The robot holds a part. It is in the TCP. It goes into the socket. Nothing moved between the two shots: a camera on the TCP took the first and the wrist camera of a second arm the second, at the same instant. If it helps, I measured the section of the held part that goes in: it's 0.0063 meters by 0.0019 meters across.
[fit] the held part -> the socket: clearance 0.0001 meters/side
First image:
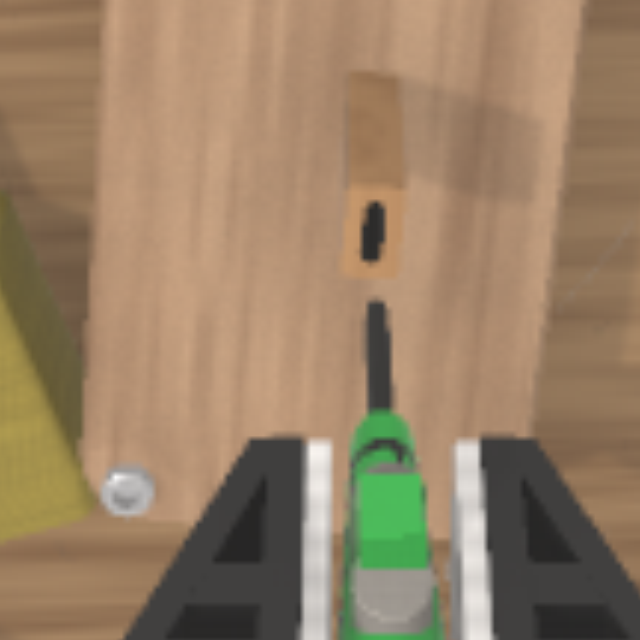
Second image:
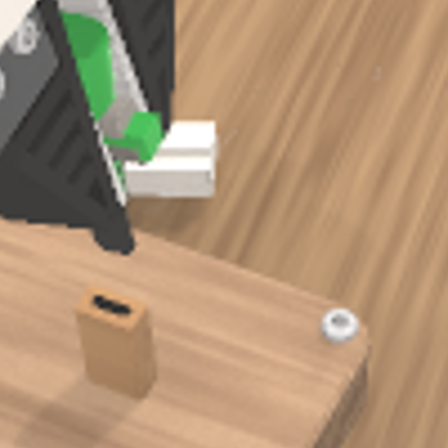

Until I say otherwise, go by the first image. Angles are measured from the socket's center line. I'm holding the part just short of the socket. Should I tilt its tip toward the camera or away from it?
Away from the camera.
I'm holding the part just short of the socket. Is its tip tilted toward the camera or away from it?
Toward the camera.
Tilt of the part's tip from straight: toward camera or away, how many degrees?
Toward, 6.3°
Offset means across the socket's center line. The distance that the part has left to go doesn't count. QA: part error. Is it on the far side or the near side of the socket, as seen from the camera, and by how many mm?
Near side, 2.5 mm
